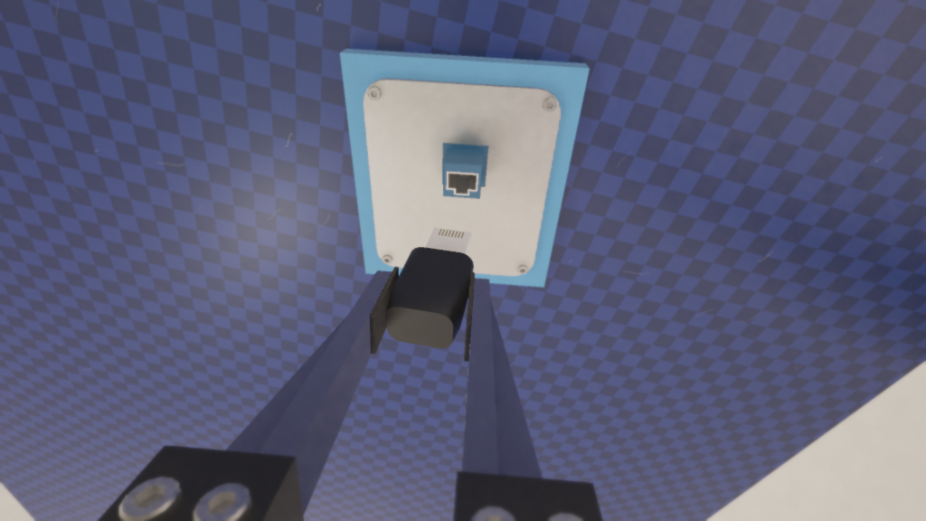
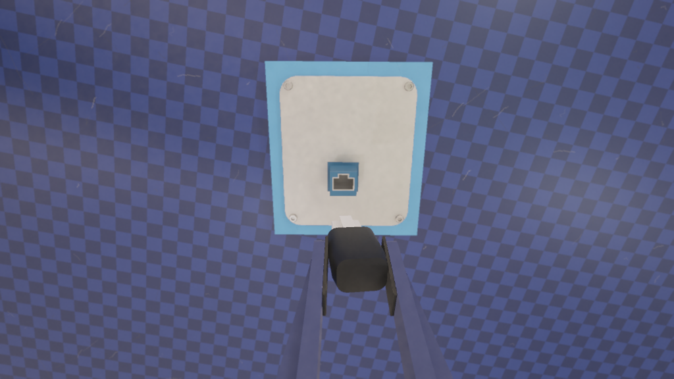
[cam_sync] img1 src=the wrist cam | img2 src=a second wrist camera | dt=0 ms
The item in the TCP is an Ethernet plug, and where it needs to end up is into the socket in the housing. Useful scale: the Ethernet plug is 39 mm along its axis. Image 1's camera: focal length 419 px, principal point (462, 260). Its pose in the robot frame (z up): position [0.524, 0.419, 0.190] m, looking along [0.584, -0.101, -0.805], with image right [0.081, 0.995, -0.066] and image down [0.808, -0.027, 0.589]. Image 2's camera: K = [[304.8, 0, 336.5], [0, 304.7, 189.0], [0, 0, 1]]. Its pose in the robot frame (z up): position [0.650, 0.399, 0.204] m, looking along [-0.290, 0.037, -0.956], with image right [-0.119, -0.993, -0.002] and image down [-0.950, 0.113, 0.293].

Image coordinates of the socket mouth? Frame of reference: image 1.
(462, 181)

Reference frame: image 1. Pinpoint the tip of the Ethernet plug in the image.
(452, 238)

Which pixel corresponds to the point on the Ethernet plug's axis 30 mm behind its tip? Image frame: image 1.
(428, 302)

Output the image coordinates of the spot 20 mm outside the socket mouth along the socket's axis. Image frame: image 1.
(458, 204)

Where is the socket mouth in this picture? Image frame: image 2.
(343, 184)

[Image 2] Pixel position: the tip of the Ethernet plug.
(344, 227)

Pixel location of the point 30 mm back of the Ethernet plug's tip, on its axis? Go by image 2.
(357, 261)

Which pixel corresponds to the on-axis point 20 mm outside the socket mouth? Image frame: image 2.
(344, 194)

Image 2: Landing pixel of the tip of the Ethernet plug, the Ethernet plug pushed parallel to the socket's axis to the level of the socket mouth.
(342, 192)

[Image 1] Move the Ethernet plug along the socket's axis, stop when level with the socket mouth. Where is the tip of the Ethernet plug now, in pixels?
(463, 170)

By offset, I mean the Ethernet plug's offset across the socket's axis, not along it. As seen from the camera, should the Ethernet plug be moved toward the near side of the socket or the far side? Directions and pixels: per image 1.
far

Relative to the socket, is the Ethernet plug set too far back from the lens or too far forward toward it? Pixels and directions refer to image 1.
Too far forward toward the lens, 5 mm.

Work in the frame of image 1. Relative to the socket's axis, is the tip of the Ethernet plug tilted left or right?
Right

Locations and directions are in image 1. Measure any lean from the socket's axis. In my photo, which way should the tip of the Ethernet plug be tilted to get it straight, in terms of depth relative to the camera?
Away from the camera

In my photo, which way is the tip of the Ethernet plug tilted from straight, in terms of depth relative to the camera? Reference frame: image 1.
Toward the camera

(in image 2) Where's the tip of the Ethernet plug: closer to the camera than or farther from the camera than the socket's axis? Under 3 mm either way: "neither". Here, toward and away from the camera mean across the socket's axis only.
Farther
